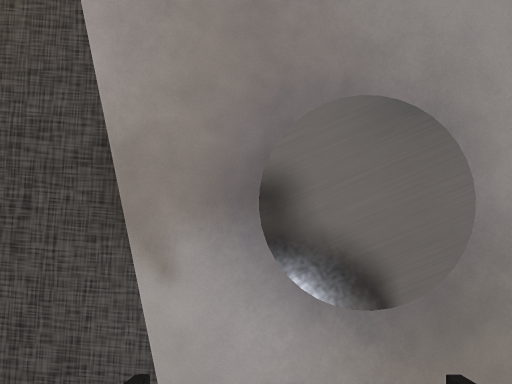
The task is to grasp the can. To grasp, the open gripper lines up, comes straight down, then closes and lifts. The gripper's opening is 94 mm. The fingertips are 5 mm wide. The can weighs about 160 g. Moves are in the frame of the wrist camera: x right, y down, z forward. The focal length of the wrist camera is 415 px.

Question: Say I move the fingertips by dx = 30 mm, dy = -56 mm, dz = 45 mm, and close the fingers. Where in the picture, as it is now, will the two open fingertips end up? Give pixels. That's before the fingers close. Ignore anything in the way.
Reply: [247, 203] and [469, 201]

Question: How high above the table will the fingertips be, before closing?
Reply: 21 mm

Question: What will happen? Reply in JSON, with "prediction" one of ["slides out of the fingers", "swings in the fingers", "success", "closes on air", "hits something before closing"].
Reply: {"prediction": "success"}

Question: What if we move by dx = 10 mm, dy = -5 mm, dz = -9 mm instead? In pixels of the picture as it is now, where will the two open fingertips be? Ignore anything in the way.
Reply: [175, 377] and [492, 378]
